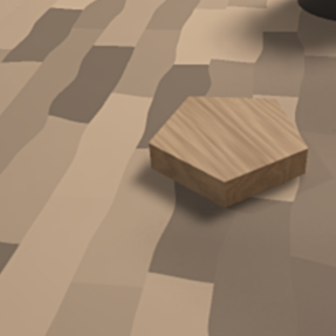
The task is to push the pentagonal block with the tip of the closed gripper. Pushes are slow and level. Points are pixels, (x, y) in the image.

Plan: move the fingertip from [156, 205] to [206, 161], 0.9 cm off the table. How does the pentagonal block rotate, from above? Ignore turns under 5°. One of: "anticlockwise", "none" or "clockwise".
none
